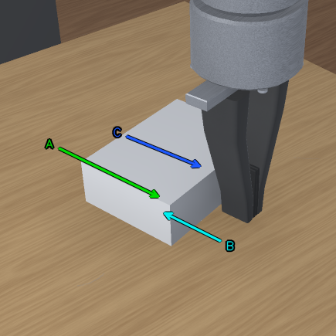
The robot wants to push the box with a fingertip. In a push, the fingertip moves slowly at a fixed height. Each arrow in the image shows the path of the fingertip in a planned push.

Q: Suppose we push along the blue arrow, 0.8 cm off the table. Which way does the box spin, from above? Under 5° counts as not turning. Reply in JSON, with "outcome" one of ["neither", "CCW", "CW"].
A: {"outcome": "CW"}
